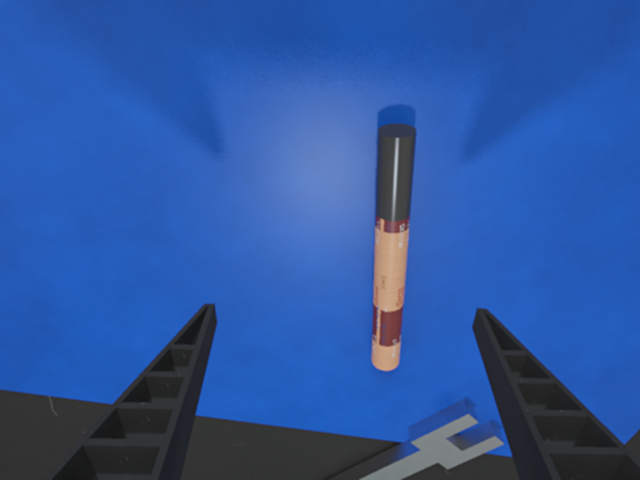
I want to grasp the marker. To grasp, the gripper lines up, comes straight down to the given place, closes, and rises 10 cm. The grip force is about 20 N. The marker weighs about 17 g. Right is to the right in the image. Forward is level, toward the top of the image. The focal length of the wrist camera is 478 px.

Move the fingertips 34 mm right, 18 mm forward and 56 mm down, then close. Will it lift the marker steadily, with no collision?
No.

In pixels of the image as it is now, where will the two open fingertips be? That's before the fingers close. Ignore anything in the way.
(312, 195) and (526, 199)
